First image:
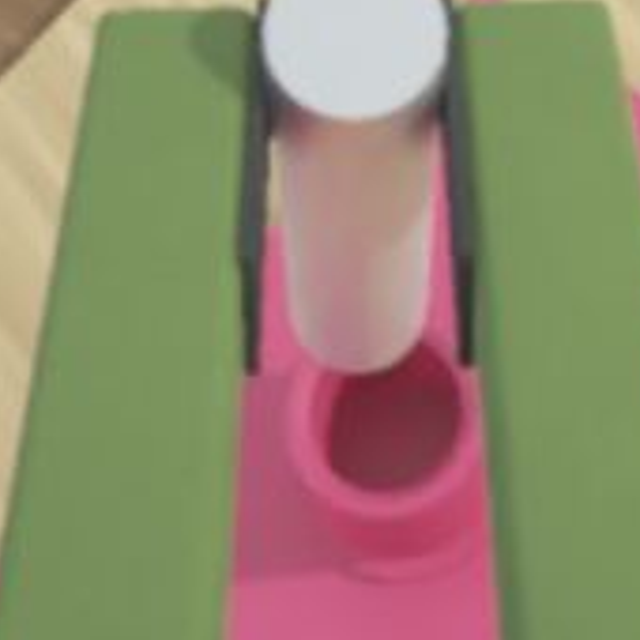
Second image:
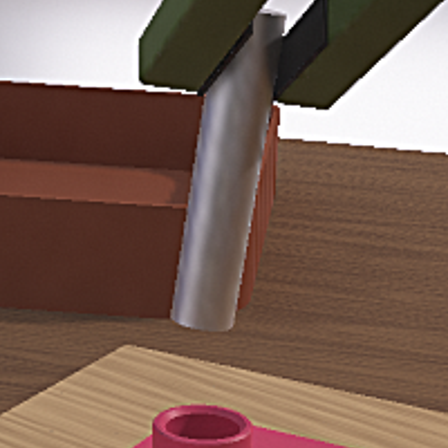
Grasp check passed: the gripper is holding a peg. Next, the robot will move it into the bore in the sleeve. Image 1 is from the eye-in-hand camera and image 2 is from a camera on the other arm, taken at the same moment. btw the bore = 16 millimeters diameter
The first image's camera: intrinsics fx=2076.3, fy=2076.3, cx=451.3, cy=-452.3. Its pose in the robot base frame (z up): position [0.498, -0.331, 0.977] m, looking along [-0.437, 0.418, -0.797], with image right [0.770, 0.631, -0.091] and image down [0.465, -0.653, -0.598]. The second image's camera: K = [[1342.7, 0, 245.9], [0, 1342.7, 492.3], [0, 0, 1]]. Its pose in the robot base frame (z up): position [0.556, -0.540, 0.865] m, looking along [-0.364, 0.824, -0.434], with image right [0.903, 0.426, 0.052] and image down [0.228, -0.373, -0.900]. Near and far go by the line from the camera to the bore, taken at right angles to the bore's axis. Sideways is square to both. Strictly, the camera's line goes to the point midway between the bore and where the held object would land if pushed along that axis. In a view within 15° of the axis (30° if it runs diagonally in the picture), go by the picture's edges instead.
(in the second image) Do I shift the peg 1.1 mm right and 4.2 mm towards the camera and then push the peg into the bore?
No. Swing the peg's upper end 7° left, pivoting on its lower end. Then make that move, and slide it straight in.
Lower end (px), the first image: (358, 302)
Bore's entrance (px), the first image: (384, 407)
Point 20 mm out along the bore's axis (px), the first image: (359, 351)
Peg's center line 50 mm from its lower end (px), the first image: (355, 97)
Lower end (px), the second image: (201, 320)
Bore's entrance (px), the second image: (202, 422)
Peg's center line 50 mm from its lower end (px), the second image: (242, 74)
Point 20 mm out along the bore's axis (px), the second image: (206, 333)
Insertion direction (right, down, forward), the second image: [-0.05, 0.90, 0.43]
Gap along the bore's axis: 21.2 mm
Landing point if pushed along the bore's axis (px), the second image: (198, 415)
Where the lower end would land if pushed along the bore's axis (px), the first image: (384, 364)
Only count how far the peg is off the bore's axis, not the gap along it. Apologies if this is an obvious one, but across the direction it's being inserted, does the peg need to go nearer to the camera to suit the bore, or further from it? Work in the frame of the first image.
nearer
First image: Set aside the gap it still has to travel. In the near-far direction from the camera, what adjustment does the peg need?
Move it nearer the camera.
